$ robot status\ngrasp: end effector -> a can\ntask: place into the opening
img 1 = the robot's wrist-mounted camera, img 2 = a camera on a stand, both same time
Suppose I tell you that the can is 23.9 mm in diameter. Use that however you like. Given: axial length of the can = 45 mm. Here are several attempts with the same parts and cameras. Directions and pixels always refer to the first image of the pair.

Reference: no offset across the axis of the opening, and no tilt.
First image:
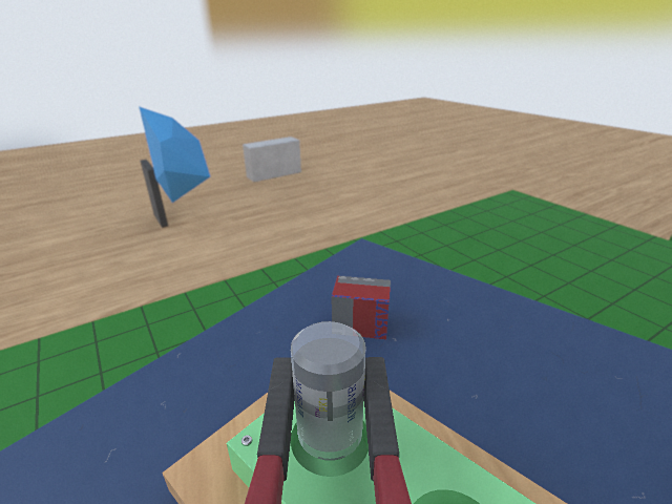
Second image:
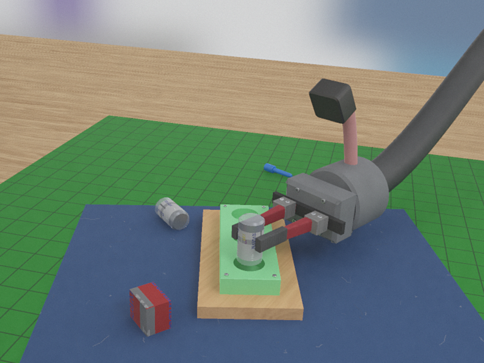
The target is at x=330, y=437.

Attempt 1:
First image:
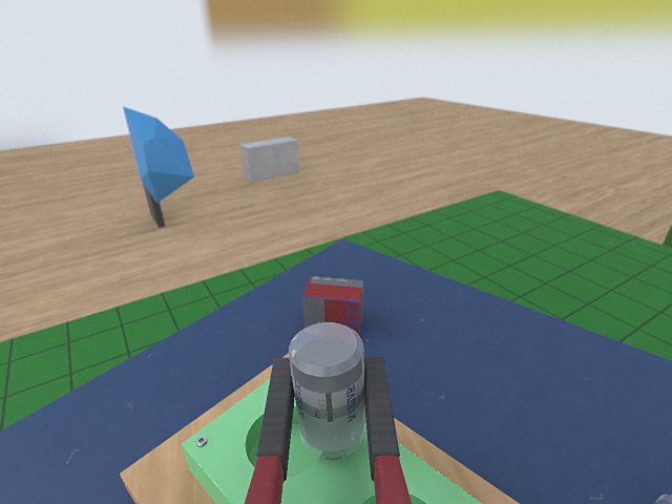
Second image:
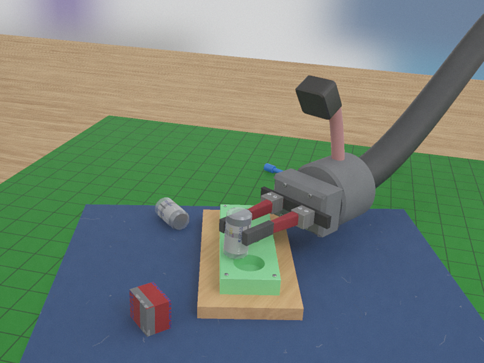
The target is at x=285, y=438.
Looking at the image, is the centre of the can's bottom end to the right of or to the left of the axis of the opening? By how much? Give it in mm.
17.7 mm right
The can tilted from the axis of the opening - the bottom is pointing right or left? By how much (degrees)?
2° right
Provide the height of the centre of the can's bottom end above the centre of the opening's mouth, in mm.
2.1

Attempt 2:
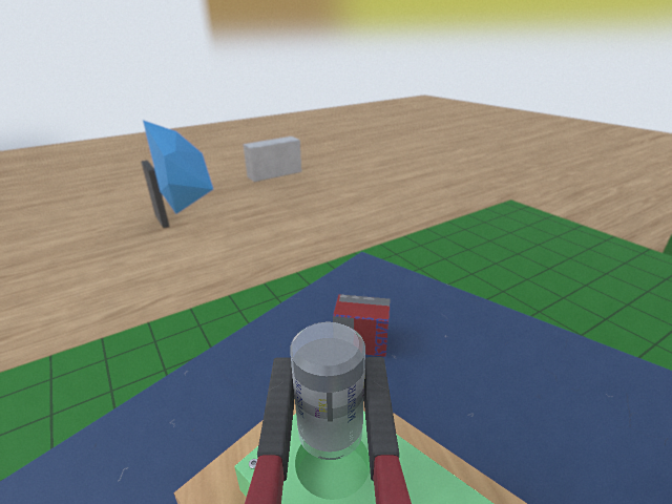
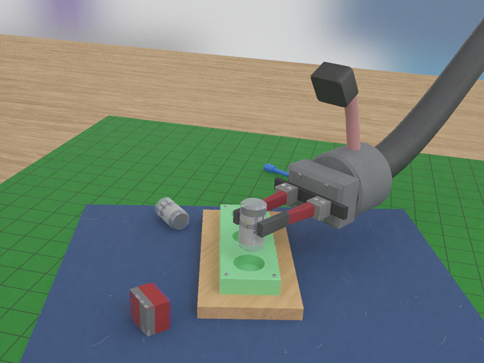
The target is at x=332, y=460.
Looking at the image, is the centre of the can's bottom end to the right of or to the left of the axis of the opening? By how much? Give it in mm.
0.5 mm left
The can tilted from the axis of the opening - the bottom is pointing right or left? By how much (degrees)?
0°
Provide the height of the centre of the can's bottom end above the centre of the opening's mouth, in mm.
18.0
